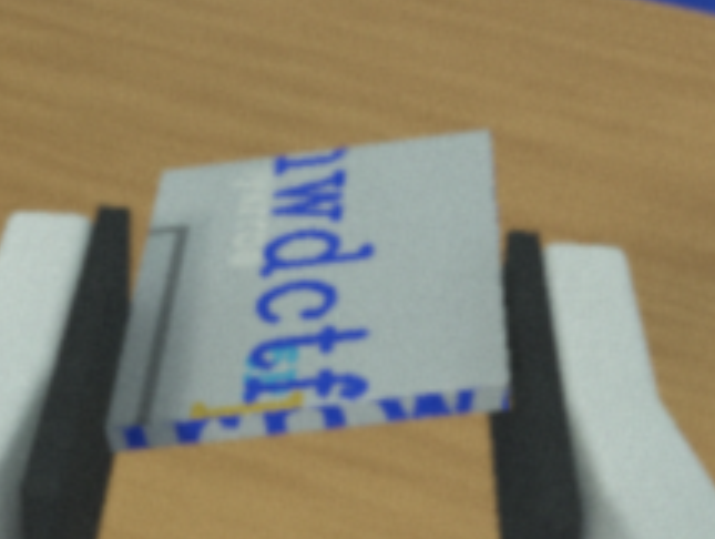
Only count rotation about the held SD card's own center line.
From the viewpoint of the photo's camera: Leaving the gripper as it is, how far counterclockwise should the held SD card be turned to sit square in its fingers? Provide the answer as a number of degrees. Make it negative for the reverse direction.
-12
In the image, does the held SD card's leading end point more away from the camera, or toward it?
away
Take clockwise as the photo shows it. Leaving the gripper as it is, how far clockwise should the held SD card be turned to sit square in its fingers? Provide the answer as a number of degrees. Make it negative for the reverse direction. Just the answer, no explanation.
12
